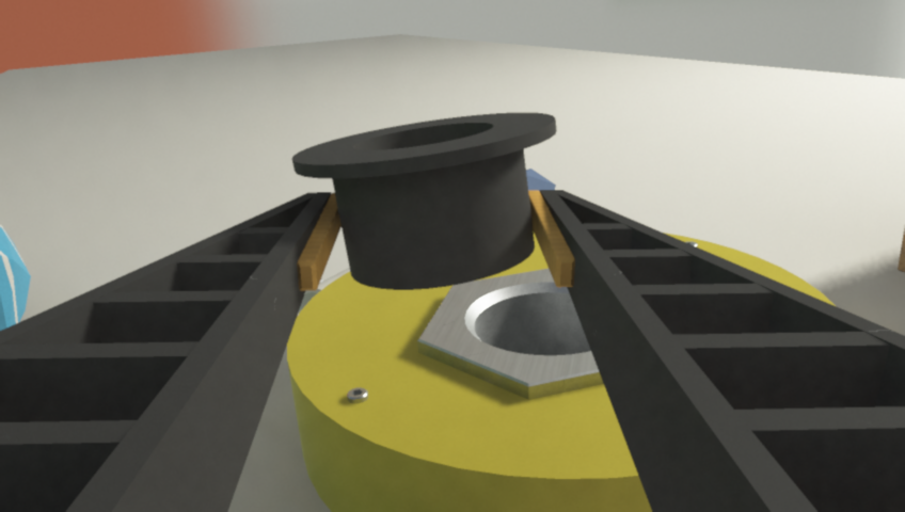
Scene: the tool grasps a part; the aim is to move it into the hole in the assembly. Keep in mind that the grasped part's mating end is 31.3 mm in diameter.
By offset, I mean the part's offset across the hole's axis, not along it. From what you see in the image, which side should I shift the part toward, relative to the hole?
The right

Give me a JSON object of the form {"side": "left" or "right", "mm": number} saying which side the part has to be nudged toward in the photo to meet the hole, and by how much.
{"side": "right", "mm": 20}

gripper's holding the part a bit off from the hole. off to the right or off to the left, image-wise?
to the left

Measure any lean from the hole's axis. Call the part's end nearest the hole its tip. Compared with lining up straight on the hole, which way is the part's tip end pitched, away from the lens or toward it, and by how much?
Toward the lens, 3°

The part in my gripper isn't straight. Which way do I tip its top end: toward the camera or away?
Toward the camera.

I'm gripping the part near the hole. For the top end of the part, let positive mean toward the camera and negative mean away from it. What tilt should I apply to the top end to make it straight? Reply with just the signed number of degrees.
3

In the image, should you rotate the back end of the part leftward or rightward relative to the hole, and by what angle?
Rightward, 5°

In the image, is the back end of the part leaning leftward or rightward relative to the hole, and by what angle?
Leftward, 5°

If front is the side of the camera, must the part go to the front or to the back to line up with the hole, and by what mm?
To the back, 35 mm.
